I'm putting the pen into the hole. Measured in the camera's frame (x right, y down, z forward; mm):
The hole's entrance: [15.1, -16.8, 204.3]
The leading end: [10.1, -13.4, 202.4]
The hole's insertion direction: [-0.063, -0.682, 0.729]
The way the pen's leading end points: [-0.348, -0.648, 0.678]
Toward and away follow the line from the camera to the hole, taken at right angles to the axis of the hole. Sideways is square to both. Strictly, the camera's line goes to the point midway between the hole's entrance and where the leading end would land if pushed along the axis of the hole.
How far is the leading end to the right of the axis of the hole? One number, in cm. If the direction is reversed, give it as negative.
-0.54

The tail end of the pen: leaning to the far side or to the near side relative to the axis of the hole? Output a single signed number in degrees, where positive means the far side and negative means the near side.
4

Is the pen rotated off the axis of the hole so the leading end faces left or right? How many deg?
Left, 16°
